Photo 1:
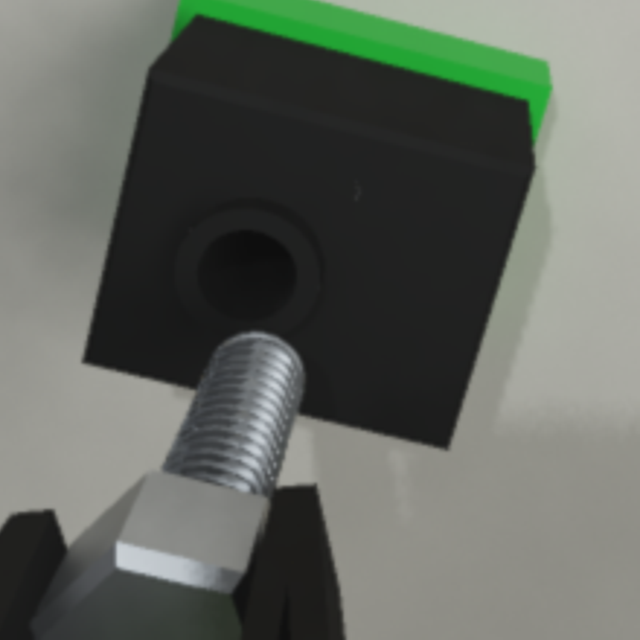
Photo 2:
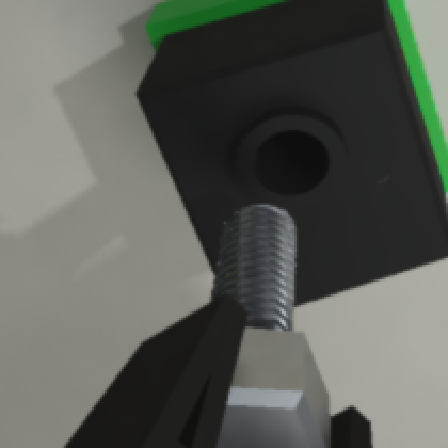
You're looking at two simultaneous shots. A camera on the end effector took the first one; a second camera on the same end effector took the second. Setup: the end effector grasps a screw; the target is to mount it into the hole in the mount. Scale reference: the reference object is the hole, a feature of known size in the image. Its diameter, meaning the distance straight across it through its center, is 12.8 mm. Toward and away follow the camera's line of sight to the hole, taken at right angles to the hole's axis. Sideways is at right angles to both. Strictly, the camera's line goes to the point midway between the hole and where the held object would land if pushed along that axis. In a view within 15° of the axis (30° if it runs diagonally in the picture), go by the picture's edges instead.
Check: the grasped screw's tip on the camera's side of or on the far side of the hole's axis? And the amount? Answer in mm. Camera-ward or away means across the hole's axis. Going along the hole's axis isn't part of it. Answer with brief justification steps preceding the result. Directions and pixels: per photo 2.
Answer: Photo 2: tip at (258, 234), hole at (291, 163)
Photo 1: tip at (256, 374), hole at (247, 276)
Let g be the gap along the axis, d the offset away from photo 2's camera, and s the offset to the right in photo 2
s ≈ -3.8 mm
In photo 2 it looks 11.2 mm out along the axis: 0.53 g + 0.85 d + 0.02 s = 11.2
In photo 1 it looks 5.5 mm across the axis (right is positive): 0.96 d + 0.29 s = 5.5
Solving: g = 10.2 mm, d = 6.9 mm
=> far side, 6.9 mm
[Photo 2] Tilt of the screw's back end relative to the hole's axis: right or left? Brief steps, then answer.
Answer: Tip at (258, 234)
30 mm back along its center line: (245, 377)
If it were straight, that would be at (236, 383)
The difference has a component of 8.1 px right
At about 8.11 px/mm, that's 8.1 / 8.11 = 1.0 mm
Its back end leans asin(1.0 / 30) = 2° that way, so its tip points left
=> right
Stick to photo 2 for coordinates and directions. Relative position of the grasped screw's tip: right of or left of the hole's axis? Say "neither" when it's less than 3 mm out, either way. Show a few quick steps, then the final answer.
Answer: Tip at (258, 234), hole at (291, 163)
Gap along the axis ≈ 10.1 mm
Pushed straight in, it lands at (264, 197)
Its miss has a component of 22.7 px left
Scale that way ≈ 5.93 px/mm
Offset = 22.7 / 5.93 = 3.8 mm
=> left
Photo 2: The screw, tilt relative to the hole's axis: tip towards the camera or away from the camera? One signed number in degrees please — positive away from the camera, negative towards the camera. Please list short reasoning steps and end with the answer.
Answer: If it were straight, the screw would be seen about 37° from end-on
It's seen about 35° from end-on
Its back end leans 37 - 35 = 2° towards the camera, so its tip points away from the camera
=> 2
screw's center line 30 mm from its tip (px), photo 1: (192, 553)
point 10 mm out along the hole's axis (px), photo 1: (229, 319)
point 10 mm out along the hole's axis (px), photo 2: (288, 197)
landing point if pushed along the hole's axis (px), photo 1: (272, 327)
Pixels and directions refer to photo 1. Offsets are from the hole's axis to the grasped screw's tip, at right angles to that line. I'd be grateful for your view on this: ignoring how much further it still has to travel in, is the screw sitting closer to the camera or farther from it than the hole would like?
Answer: farther
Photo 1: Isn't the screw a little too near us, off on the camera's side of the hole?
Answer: No
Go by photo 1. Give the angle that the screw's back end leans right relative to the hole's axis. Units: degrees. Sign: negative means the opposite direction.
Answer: -1
